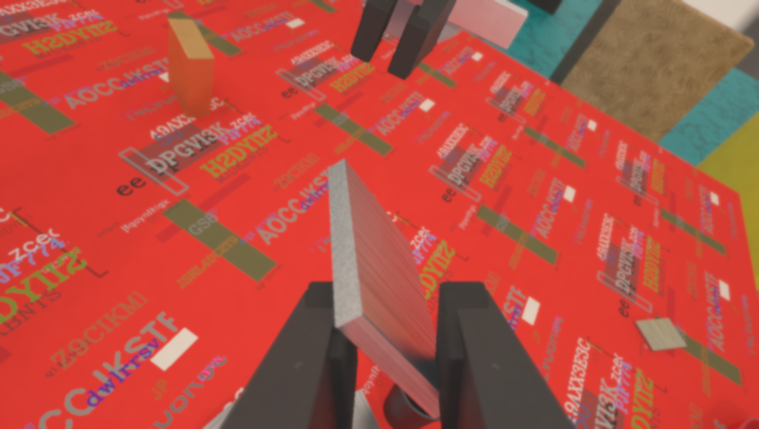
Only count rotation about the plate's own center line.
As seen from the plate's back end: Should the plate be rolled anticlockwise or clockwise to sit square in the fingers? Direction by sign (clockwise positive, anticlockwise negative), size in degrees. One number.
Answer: 30.6

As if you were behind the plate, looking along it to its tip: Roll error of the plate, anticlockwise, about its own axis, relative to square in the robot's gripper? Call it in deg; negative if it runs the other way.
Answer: 30.6
